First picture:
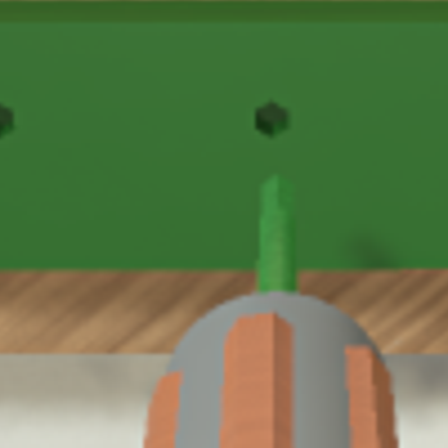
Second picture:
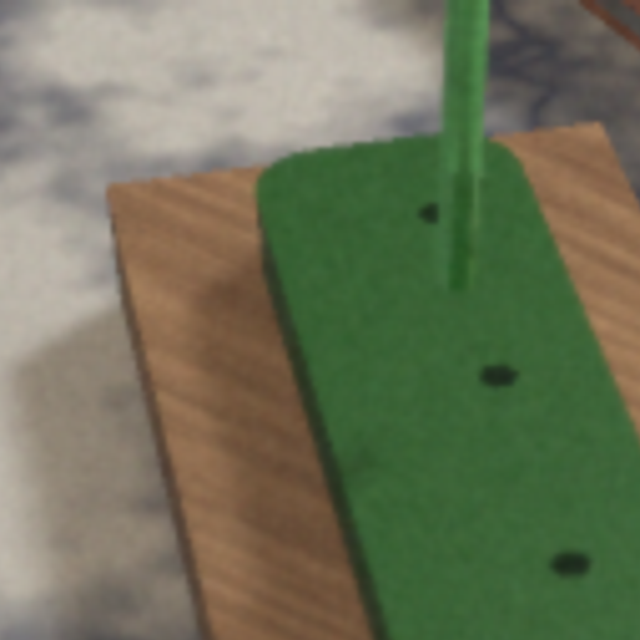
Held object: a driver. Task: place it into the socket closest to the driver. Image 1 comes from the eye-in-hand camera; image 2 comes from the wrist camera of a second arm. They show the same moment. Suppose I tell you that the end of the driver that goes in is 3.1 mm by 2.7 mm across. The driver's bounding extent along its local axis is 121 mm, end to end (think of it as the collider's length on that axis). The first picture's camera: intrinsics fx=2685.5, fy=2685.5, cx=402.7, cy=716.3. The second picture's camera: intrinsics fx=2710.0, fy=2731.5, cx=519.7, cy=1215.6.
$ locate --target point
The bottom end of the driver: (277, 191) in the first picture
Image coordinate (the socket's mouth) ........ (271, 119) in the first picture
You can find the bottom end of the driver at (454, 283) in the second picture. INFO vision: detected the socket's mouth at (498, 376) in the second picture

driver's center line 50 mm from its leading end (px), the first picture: (277, 391)
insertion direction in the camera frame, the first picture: [-0.01, -0.52, 0.85]
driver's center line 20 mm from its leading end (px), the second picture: (466, 31)
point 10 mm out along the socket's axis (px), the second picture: (496, 261)
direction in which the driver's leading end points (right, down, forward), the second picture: [-0.06, 0.63, 0.78]
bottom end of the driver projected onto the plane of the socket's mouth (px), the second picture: (457, 387)
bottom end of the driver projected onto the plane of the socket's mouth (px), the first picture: (280, 156)
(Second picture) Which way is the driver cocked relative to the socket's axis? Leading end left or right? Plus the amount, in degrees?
left, 3.9 deg
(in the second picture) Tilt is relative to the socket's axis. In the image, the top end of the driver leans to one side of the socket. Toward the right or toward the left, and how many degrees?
Toward the right, 3.9°
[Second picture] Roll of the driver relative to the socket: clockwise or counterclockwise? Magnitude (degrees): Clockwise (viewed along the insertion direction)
Can't tell exactly from this view: somewhere between 26.0 deg clockwise and 4.0 deg counterclockwise. I'd look again from closer, or from another side.
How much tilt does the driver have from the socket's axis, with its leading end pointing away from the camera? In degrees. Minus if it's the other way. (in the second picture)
1.0
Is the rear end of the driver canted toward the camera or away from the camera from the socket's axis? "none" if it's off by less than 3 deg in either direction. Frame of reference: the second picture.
none
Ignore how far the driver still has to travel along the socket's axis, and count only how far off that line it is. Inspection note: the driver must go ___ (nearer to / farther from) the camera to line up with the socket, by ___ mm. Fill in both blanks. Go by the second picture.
Farther from, 1.4 mm
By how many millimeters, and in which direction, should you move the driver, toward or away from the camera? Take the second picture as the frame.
1.4 mm away from the camera
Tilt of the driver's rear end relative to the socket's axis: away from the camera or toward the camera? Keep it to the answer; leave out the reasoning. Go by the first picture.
toward
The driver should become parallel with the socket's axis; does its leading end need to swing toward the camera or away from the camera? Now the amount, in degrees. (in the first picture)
toward, 3.8 deg
